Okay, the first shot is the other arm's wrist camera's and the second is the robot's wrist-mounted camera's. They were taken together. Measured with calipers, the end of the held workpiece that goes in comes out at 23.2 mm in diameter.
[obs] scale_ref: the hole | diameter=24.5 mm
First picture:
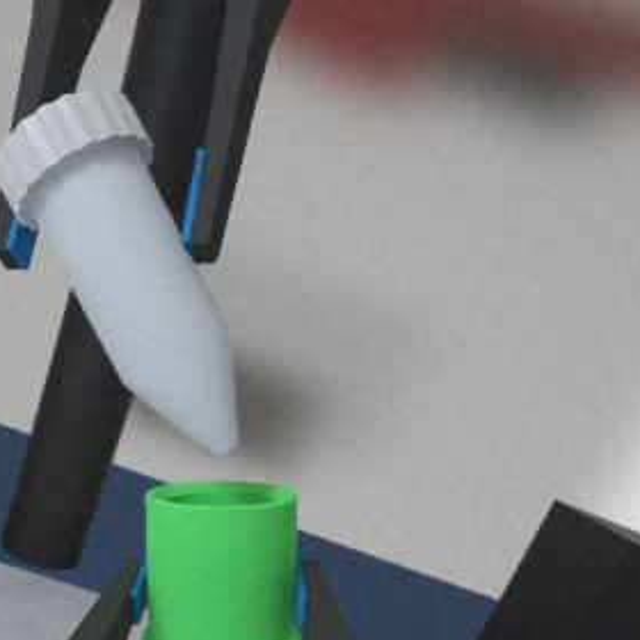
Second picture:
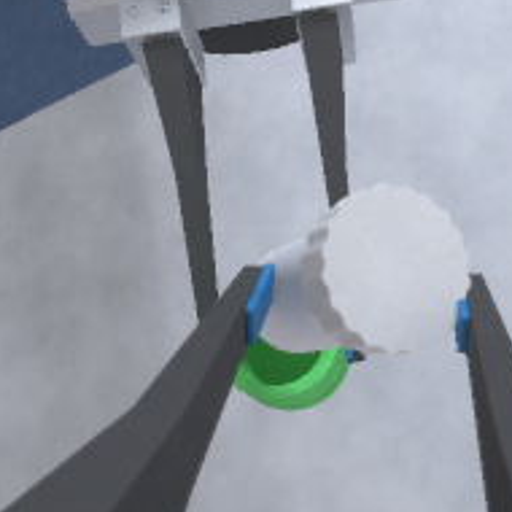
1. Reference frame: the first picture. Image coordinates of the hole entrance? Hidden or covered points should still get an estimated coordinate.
[221, 492]
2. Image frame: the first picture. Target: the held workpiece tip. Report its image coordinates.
[226, 451]
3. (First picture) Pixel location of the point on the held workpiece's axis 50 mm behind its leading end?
[103, 218]
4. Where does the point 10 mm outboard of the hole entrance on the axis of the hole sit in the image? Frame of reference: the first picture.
[222, 444]
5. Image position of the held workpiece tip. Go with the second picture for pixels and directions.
[262, 309]
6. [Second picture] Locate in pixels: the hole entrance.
[275, 334]
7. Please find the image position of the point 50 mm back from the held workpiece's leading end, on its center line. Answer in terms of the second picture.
[358, 279]
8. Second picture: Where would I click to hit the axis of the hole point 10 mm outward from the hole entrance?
[269, 329]
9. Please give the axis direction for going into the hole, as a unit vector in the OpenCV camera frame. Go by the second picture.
[0.01, 0.23, 0.97]
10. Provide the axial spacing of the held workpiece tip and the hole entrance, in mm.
9.1 mm
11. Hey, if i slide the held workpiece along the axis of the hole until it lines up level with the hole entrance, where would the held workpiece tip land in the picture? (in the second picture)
[267, 314]
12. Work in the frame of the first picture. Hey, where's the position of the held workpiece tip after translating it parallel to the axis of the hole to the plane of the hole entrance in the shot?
[226, 497]
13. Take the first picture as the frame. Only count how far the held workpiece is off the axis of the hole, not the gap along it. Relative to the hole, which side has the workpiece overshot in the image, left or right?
Right
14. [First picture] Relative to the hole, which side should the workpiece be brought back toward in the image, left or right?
Left
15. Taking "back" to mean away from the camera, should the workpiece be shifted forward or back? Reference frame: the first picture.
back
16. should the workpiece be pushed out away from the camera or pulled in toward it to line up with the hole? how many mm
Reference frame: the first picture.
pushed out away from the camera, 5.2 mm
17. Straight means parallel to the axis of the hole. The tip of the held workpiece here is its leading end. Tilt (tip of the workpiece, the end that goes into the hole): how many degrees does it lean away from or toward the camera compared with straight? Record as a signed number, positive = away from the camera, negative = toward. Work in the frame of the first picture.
-8°
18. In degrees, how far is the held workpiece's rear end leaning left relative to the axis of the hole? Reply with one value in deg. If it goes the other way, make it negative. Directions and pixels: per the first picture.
28
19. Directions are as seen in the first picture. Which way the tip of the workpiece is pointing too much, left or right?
It points too much to the right.
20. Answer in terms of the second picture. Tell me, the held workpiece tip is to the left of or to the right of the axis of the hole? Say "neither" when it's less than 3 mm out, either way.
neither
